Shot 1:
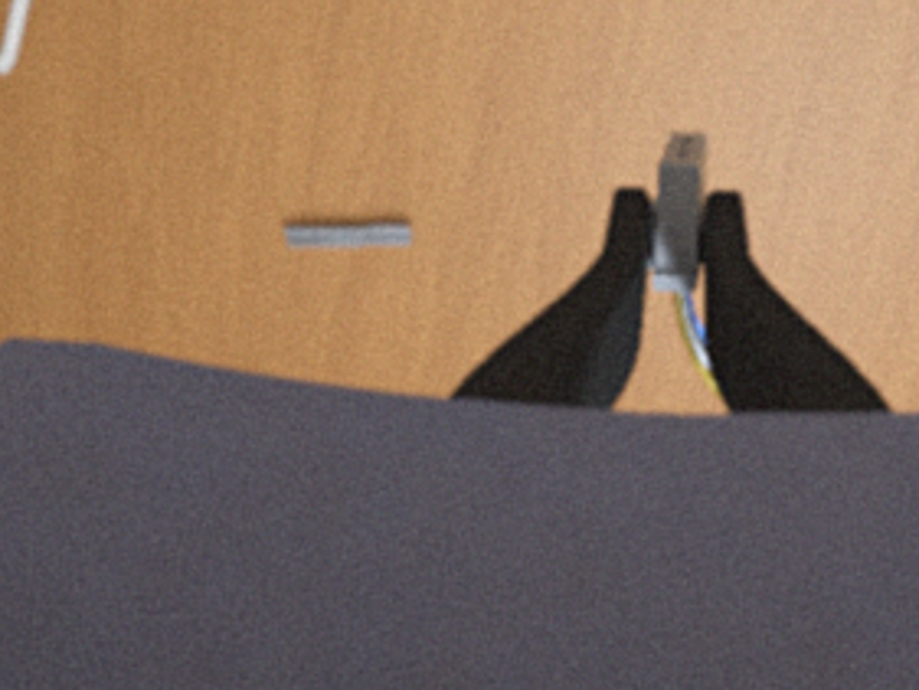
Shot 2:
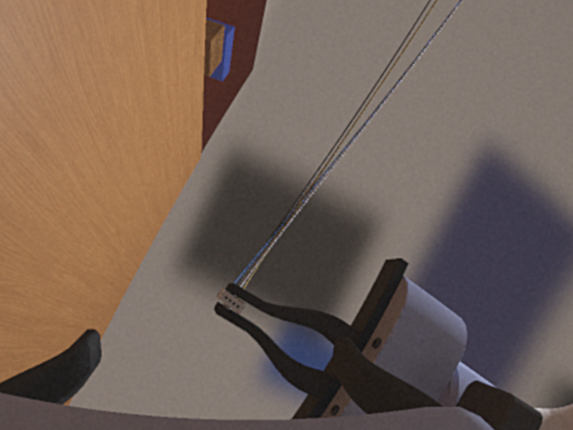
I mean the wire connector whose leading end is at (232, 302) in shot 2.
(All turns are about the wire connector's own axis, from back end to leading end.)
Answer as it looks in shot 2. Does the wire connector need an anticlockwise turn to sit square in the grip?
yes
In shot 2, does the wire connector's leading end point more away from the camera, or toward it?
toward
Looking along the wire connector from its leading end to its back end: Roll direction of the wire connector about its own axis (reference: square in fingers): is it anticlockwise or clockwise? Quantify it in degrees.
clockwise, 5.8°
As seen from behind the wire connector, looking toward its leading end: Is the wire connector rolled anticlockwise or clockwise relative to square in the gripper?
anticlockwise
